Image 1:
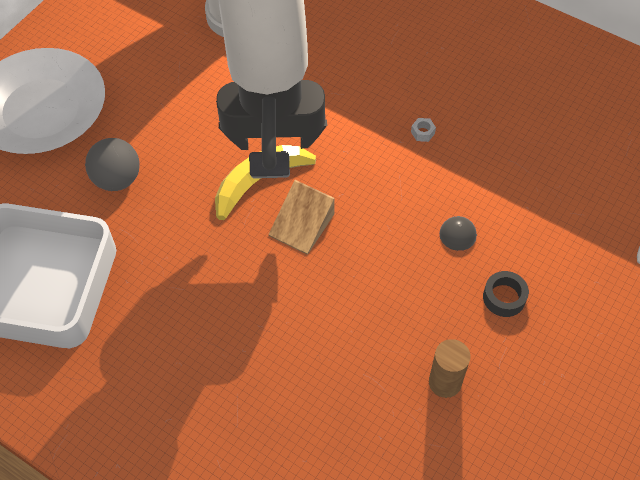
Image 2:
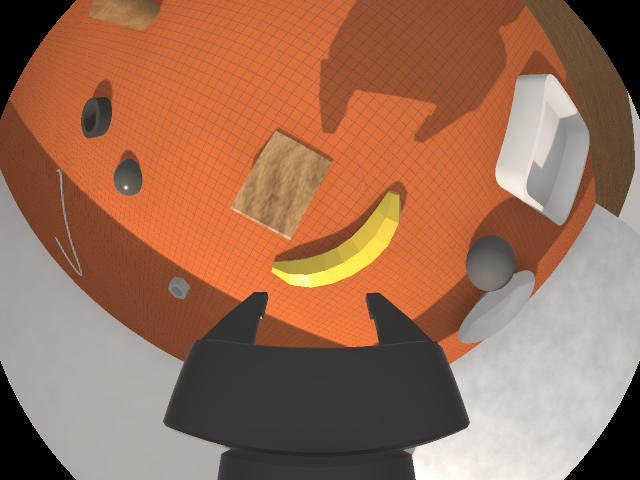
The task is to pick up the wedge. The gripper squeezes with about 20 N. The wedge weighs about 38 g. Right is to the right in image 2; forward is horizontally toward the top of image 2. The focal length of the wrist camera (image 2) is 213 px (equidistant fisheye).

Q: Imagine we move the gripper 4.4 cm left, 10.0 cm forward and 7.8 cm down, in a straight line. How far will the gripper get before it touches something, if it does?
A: All the way

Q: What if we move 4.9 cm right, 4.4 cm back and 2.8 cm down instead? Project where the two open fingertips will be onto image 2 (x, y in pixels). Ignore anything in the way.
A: (342, 309) and (408, 305)

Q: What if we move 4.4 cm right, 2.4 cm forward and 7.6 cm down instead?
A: (335, 208) and (401, 210)

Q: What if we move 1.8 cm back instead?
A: (272, 314) and (361, 315)

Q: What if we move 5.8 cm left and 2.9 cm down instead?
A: (204, 263) and (276, 266)

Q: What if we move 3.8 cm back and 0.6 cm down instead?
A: (277, 325) and (357, 325)

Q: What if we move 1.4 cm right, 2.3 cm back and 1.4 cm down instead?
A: (296, 304) and (377, 303)

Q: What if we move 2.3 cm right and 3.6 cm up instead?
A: (302, 349) and (419, 341)

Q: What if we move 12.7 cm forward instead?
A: (244, 48) and (387, 48)
